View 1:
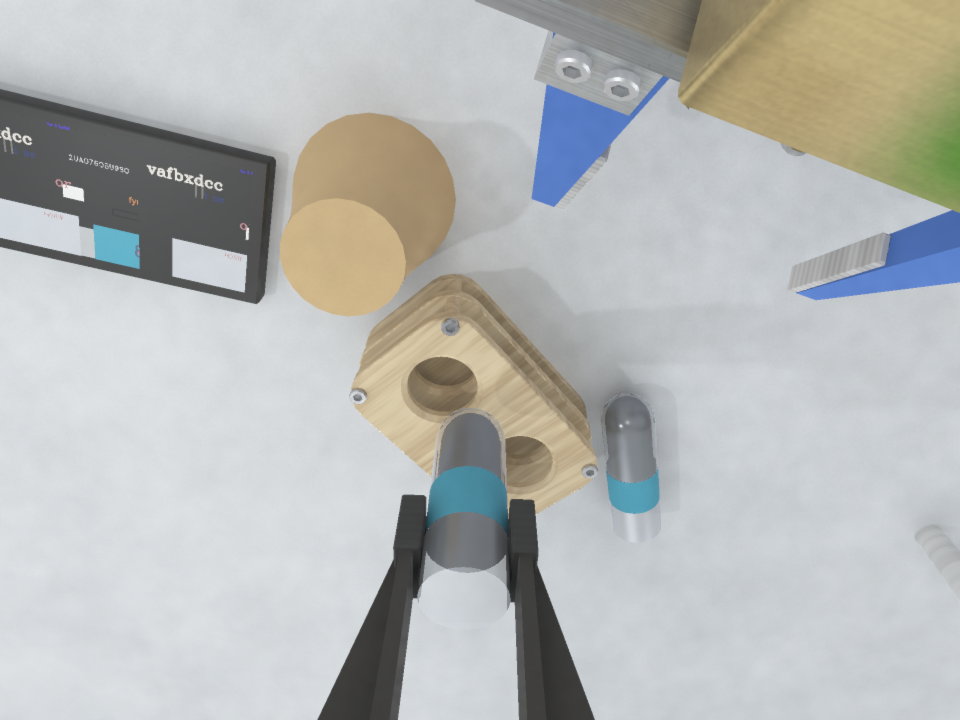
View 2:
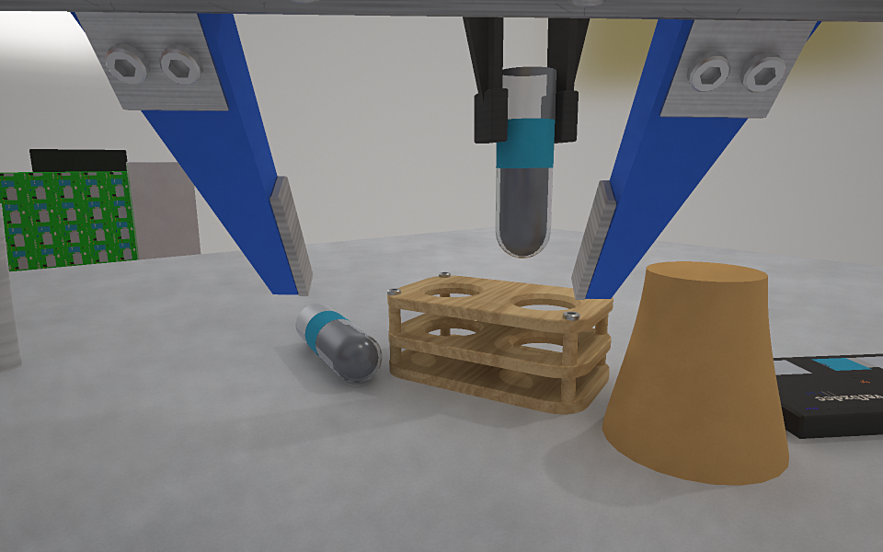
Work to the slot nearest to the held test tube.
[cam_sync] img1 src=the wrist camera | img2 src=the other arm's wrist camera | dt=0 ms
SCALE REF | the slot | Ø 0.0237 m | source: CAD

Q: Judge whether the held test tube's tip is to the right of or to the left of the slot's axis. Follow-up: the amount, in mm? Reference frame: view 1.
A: 10 mm right
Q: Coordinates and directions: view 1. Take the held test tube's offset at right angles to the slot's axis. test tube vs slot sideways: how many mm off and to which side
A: 10 mm, right
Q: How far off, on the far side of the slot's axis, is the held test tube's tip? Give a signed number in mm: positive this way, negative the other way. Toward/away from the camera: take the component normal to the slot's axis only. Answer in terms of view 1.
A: -1
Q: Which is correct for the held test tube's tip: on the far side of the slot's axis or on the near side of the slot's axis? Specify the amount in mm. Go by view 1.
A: 1 mm to the near side
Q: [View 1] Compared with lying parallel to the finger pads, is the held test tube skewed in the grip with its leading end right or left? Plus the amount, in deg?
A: 0°
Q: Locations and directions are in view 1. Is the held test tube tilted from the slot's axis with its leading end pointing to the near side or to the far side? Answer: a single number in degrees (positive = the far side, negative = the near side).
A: 0
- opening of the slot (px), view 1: (442, 390)
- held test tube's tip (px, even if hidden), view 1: (471, 422)
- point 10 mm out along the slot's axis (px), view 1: (440, 407)
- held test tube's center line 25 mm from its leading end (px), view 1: (469, 476)
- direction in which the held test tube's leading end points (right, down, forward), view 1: [0.01, -0.51, 0.86]
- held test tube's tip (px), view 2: (522, 257)
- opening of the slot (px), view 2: (544, 301)
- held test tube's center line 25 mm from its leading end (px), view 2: (523, 190)
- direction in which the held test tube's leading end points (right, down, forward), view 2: [0.01, 0.98, 0.20]
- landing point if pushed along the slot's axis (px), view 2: (521, 303)
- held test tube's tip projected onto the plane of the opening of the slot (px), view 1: (472, 390)
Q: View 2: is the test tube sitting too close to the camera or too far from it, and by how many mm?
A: too close to the camera, 5 mm
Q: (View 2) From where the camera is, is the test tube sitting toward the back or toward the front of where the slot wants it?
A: front
